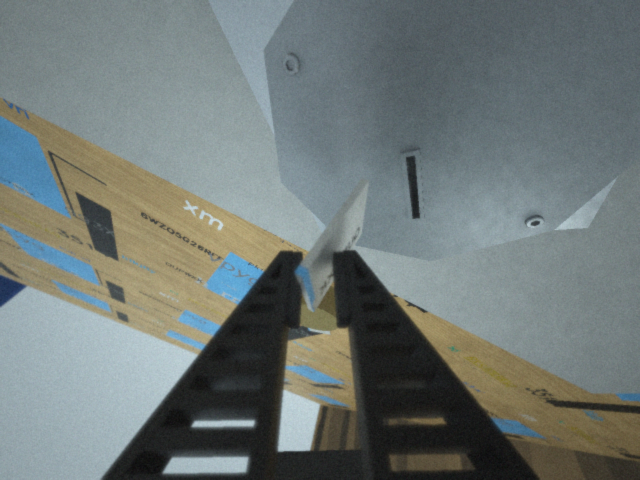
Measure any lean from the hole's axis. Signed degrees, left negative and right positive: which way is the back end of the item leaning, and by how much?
-17°
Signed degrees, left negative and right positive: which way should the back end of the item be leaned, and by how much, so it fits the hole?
+17°
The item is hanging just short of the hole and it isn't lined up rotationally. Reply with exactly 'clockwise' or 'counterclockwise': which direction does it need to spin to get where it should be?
counterclockwise
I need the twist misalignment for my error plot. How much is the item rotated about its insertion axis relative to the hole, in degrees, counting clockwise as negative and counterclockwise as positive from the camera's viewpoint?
-20°
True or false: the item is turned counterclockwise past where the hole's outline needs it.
False
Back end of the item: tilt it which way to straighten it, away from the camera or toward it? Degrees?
Toward the camera, 6°
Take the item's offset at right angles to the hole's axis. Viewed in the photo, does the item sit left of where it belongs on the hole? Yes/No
Yes
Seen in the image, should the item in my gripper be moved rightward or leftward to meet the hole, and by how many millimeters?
Rightward, 15.2 mm
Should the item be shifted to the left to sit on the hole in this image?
No
